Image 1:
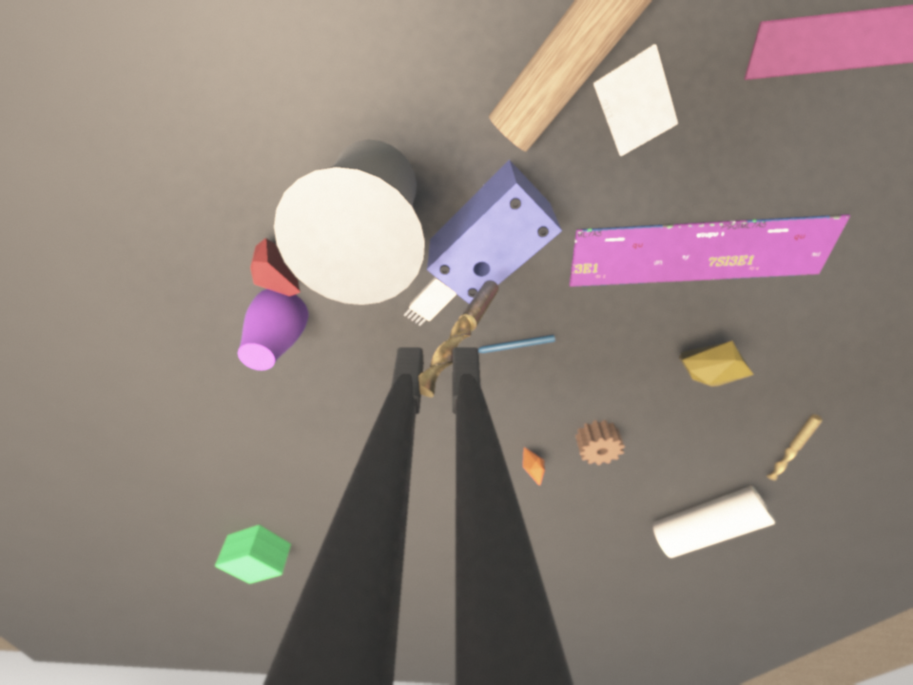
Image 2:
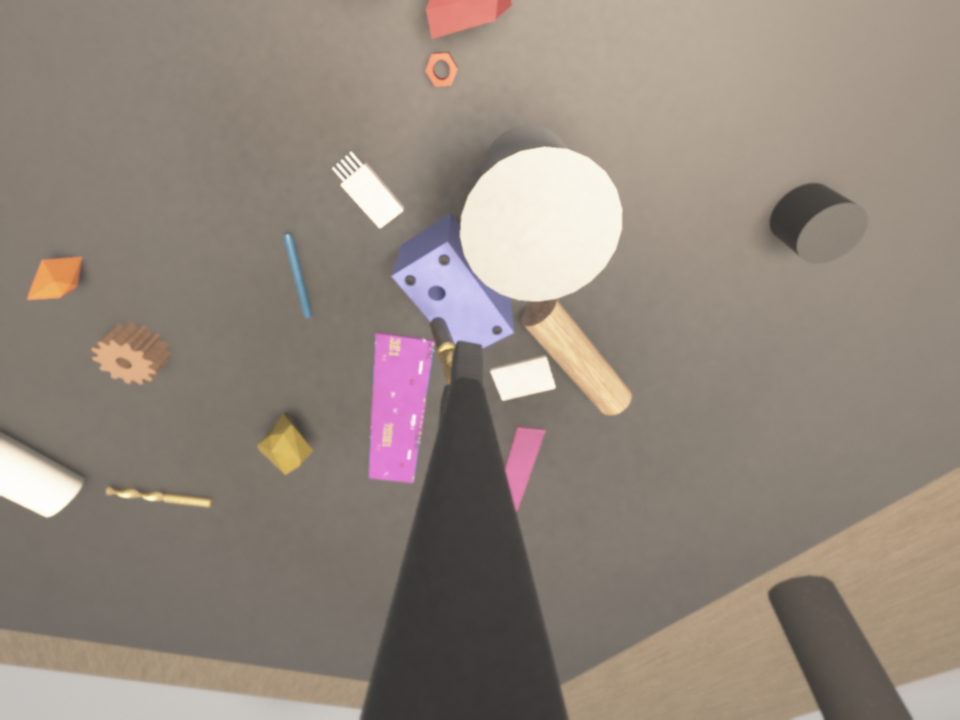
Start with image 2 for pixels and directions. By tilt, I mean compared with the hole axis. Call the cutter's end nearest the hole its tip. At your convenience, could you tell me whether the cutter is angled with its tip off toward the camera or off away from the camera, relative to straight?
Away
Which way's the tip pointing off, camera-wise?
Away from the camera.
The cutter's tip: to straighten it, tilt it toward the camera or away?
Toward, by 19°.
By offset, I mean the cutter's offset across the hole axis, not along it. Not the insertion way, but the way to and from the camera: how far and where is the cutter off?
3 mm too far from the camera
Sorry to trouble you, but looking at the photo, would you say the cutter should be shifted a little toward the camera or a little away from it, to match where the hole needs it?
toward
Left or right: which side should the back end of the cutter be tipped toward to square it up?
Left
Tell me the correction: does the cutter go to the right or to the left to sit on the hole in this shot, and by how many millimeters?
To the left, 2 millimeters
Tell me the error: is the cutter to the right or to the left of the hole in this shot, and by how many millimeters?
To the right, 2 millimeters
